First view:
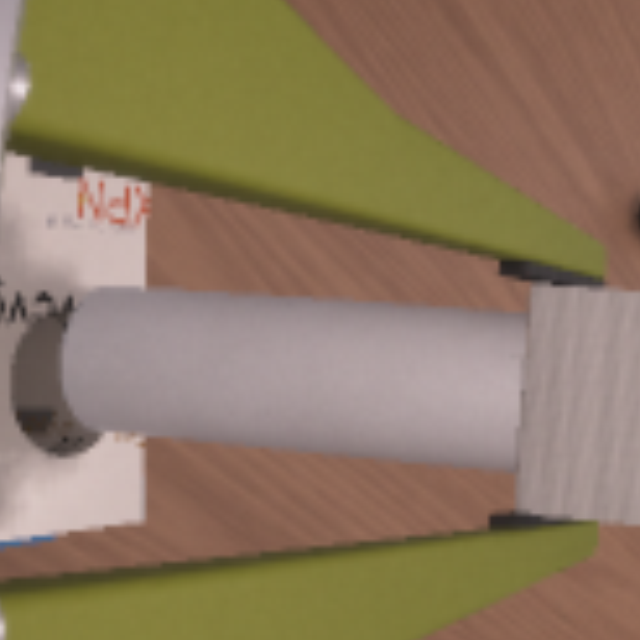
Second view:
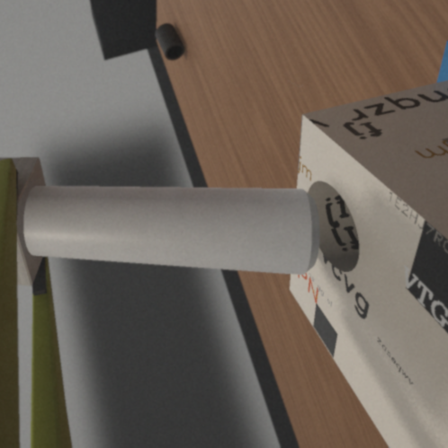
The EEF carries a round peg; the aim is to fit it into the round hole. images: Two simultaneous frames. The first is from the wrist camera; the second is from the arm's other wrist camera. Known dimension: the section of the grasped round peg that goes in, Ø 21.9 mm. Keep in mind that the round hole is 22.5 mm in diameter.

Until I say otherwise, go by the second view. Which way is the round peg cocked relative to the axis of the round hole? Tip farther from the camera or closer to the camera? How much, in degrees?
9 degrees closer
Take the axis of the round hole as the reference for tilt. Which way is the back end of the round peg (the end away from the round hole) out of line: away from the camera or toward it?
Away from the camera
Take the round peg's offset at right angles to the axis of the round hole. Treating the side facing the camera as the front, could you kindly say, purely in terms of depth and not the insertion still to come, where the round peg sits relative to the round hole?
Behind it
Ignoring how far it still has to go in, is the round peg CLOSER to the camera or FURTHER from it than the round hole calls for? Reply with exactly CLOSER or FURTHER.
FURTHER
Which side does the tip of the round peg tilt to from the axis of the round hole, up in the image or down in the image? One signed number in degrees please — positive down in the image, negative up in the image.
15
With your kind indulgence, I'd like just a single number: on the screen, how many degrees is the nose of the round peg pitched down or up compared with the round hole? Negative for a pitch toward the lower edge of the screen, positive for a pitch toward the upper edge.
-15°
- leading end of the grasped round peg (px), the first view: (91, 357)
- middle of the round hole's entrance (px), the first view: (66, 382)
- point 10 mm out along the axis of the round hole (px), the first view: (105, 383)
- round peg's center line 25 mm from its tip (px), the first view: (228, 368)
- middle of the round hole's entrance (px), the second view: (330, 225)
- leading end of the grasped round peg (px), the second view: (310, 231)
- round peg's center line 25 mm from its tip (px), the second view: (204, 227)
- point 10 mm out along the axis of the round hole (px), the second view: (286, 234)
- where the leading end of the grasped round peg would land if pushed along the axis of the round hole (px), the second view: (322, 229)
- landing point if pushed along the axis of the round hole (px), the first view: (80, 357)
